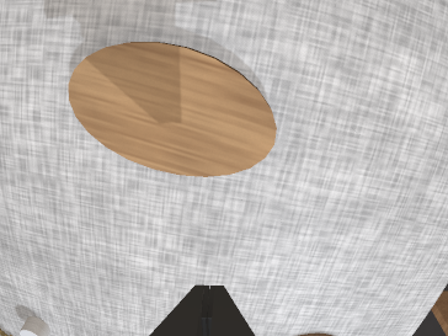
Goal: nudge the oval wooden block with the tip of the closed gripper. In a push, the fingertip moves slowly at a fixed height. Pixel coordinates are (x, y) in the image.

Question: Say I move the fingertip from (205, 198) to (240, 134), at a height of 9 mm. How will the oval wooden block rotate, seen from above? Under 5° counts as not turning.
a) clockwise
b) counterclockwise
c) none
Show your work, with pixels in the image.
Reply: In the image, it goes mostly up.
The center of mass is at (169, 109).
The push's line passes right of the center of mass.
Pushing up, right of the center of mass, turns it counterclockwise.
Answer: b
